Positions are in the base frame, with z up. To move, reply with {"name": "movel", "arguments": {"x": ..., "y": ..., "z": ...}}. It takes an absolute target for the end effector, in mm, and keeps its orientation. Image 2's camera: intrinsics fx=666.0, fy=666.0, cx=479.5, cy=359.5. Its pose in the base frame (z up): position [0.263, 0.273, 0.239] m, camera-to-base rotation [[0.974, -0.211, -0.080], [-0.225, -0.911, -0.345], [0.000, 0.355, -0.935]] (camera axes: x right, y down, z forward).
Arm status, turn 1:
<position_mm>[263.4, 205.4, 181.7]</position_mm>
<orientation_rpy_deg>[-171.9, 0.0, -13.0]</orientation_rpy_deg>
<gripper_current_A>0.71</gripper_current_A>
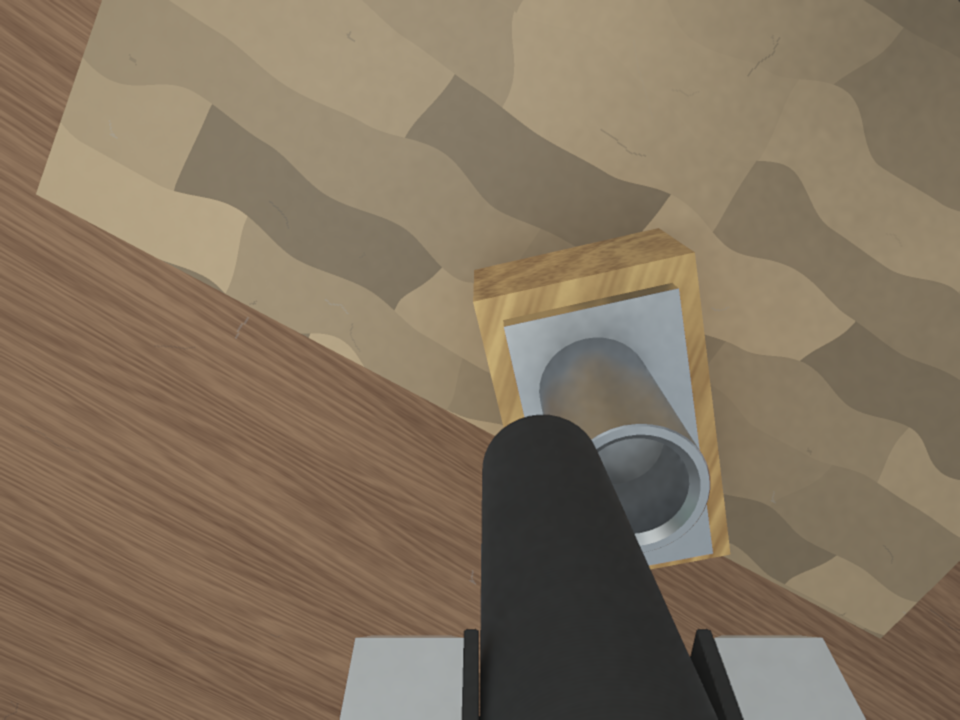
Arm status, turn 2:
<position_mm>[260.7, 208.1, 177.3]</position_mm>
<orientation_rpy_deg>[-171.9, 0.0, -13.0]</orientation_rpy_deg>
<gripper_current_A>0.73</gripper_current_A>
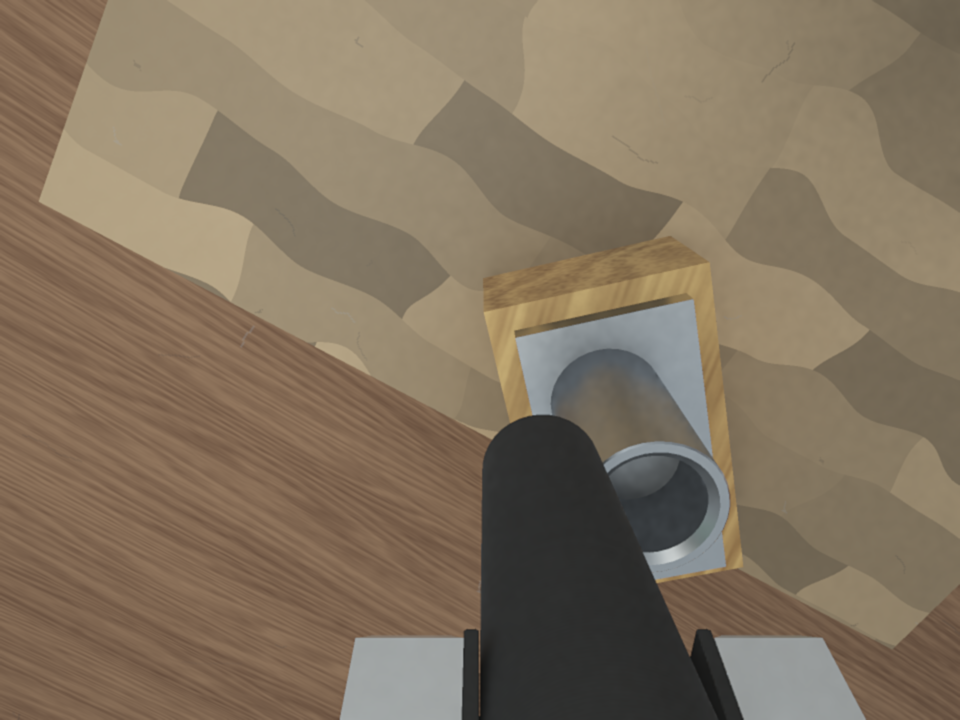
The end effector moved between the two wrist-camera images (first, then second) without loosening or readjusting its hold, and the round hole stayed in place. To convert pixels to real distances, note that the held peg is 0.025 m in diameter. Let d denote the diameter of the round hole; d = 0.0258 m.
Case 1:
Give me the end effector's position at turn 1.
[263.4, 205.4, 181.7]
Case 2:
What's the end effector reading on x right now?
260.7 mm
